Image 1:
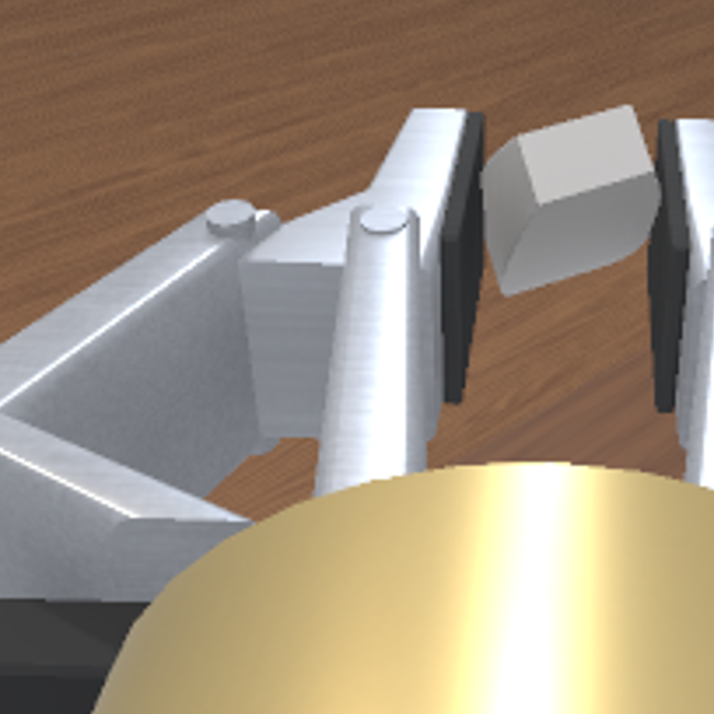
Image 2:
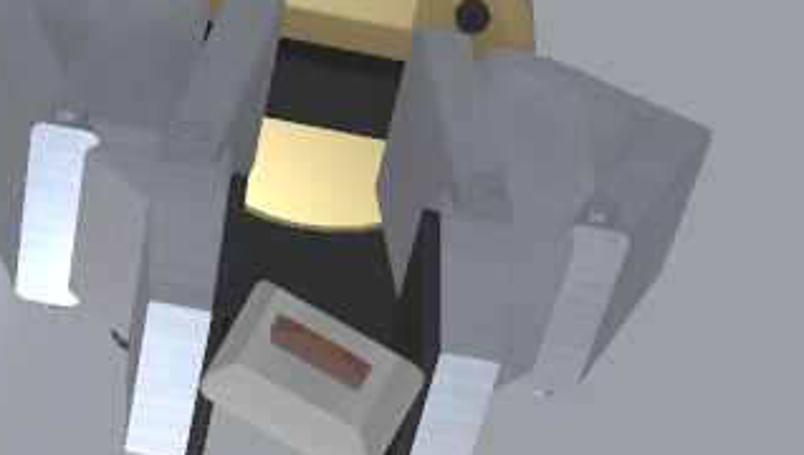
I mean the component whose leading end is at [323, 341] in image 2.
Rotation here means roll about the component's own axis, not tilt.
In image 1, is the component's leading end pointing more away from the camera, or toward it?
away
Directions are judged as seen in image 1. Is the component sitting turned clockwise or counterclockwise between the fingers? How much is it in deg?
20.0 degrees counterclockwise
